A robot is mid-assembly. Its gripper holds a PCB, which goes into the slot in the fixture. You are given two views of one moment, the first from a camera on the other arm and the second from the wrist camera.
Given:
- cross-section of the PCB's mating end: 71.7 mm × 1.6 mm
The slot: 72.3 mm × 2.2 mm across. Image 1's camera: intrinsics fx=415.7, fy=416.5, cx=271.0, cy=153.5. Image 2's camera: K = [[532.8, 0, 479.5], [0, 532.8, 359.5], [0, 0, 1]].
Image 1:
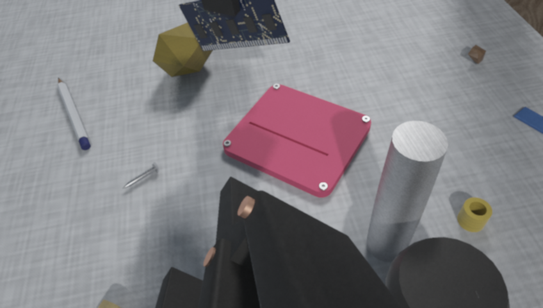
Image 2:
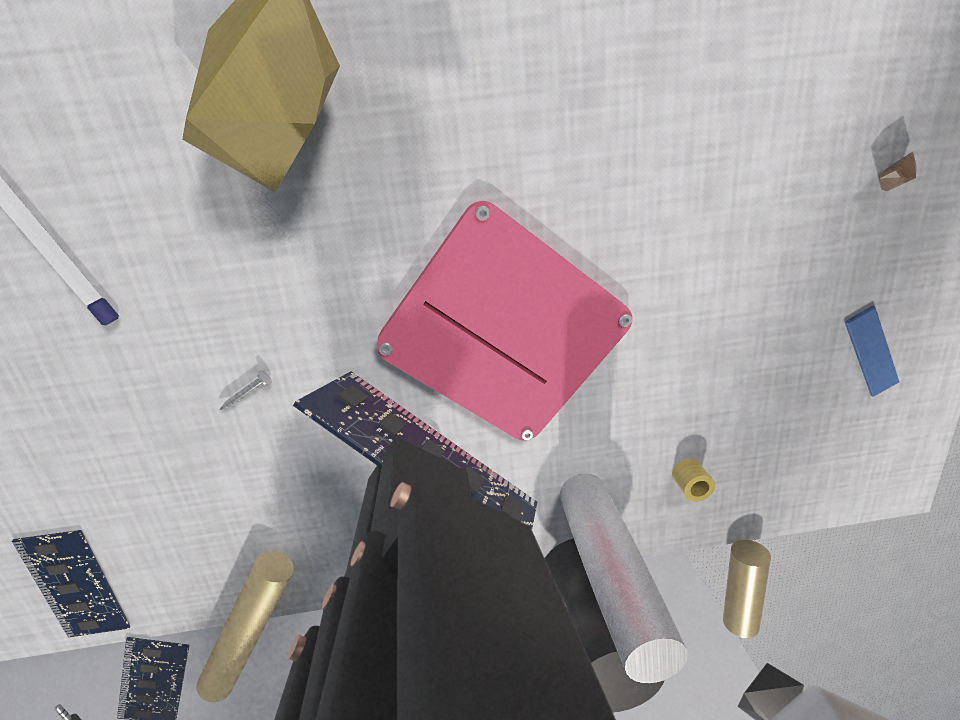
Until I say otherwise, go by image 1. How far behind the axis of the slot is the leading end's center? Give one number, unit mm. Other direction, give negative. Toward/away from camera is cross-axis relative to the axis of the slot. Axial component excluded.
+4.5

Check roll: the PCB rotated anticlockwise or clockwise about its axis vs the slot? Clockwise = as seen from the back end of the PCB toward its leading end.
Anticlockwise

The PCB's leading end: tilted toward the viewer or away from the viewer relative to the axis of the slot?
Toward

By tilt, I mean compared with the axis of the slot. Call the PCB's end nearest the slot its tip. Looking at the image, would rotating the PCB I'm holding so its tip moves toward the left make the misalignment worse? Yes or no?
No

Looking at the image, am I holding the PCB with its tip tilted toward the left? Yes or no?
No

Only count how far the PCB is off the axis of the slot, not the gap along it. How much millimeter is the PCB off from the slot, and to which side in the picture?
24.7 mm to the left

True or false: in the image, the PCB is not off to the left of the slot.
False
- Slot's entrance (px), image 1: (287, 138)
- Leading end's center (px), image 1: (243, 46)
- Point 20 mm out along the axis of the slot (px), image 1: (286, 120)
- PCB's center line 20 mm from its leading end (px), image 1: (230, 18)
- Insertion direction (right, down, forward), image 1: [0.06, 0.63, 0.77]
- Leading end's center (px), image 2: (442, 437)
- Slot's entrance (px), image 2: (487, 344)
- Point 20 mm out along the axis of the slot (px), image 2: (493, 361)
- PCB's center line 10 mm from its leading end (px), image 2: (433, 449)
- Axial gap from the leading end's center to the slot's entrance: 86.9 mm
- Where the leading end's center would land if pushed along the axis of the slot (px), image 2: (435, 336)
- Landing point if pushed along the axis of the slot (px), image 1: (255, 136)

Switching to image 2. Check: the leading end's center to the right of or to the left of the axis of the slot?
Left

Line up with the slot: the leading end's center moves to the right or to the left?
Right
